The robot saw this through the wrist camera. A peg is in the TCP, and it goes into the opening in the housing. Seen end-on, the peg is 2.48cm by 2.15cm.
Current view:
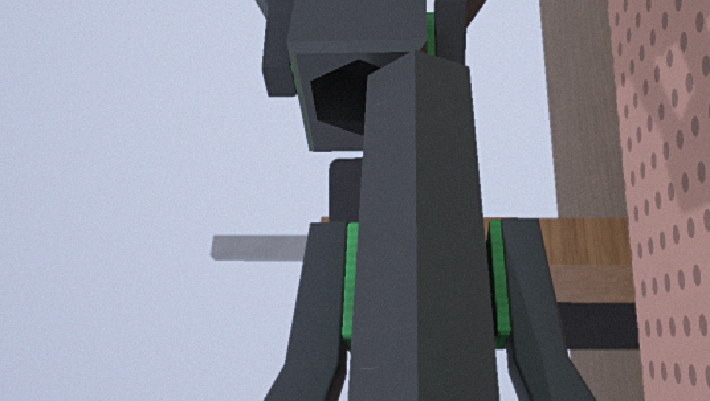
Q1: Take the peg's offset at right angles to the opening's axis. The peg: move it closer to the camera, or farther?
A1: Farther
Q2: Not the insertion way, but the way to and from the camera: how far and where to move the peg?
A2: 5.3 mm farther from the camera
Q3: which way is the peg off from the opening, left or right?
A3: right
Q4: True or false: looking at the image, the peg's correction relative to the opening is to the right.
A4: False
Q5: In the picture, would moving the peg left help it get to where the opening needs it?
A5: Yes
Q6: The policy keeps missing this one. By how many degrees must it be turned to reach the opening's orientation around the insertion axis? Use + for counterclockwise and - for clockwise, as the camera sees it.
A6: -6°
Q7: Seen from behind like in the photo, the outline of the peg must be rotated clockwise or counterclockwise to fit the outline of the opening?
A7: clockwise
